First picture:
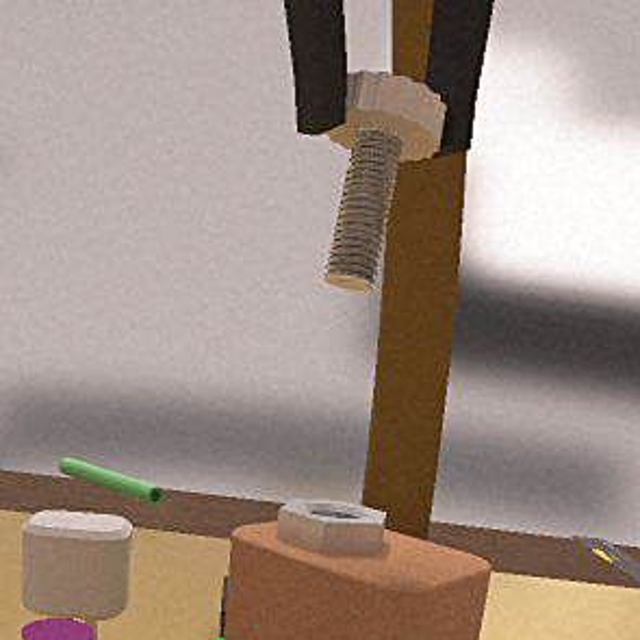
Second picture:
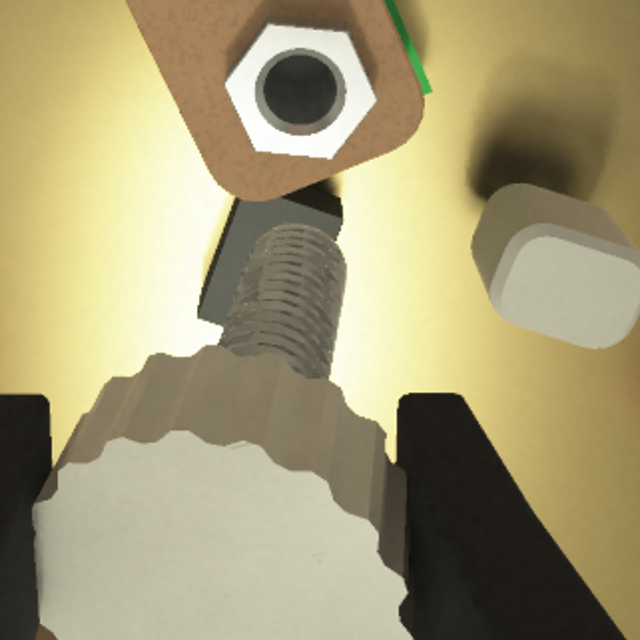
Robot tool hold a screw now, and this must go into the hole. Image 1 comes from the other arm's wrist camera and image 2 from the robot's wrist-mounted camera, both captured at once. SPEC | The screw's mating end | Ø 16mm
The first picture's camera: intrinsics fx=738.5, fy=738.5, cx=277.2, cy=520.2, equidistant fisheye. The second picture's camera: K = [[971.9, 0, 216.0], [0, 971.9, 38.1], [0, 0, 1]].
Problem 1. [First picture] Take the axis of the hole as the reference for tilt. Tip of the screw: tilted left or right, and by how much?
Left by 6°
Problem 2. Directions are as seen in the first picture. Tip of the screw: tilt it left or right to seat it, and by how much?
Right by 6°
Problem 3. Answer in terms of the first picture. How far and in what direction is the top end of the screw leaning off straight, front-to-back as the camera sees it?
7° away from the camera
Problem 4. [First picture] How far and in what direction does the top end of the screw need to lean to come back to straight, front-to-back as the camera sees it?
7° toward the camera
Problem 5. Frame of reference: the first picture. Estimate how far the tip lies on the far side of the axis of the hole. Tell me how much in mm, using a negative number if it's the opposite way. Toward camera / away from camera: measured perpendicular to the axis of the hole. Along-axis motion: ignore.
7.9
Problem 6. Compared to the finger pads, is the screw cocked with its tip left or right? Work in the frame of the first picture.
left
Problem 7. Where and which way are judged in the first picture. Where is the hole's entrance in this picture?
(334, 510)
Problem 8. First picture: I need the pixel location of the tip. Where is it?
(348, 284)
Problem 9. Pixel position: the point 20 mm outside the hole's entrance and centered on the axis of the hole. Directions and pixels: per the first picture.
(342, 444)
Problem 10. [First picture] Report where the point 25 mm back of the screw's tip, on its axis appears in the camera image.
(364, 209)
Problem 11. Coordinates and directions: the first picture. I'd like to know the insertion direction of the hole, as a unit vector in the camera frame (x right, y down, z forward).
[-0.10, 0.97, 0.22]
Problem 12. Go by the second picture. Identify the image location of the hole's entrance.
(300, 92)
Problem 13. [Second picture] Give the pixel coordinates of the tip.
(298, 266)
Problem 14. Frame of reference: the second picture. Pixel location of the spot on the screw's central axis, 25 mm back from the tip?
(273, 359)
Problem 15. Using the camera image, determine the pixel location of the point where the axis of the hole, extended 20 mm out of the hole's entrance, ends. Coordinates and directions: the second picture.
(301, 120)
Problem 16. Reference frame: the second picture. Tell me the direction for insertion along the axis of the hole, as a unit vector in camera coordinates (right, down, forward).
[0.07, -0.23, 0.97]
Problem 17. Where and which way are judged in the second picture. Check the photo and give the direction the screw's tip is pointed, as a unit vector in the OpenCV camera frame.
[0.21, -0.28, 0.94]
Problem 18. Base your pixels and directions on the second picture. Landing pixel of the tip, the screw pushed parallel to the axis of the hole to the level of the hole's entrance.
(296, 128)
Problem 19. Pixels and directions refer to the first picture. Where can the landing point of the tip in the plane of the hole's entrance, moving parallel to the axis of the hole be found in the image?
(324, 504)
